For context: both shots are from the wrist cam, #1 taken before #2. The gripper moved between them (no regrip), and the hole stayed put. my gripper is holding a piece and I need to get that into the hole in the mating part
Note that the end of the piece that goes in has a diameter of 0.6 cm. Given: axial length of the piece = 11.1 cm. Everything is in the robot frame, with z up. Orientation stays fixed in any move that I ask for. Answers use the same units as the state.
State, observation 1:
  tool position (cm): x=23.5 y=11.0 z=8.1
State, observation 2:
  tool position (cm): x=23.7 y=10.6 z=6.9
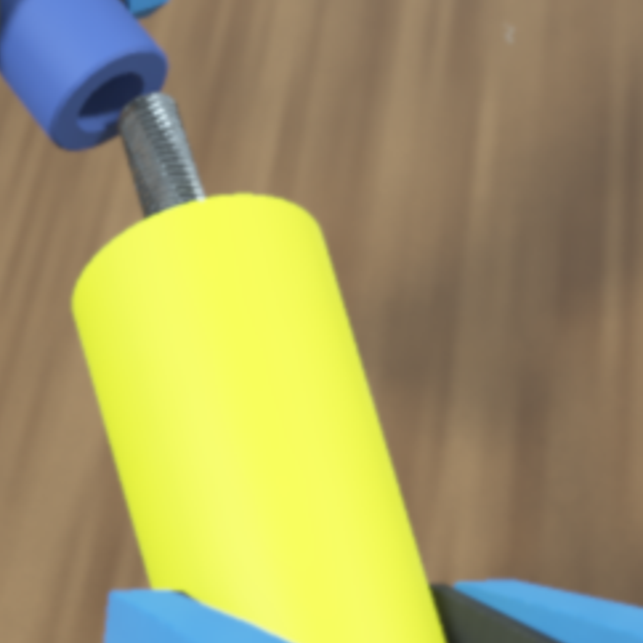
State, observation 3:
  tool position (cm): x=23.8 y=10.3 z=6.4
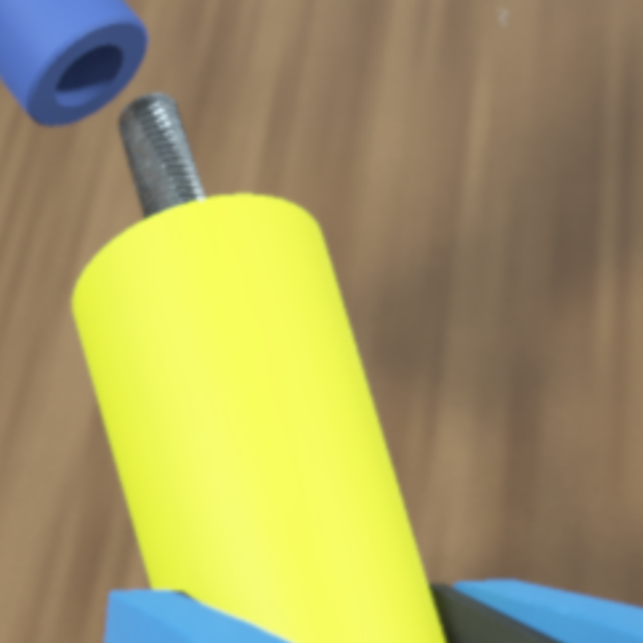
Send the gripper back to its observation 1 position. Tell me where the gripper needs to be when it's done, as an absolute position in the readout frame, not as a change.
x=23.5 y=11.0 z=8.1
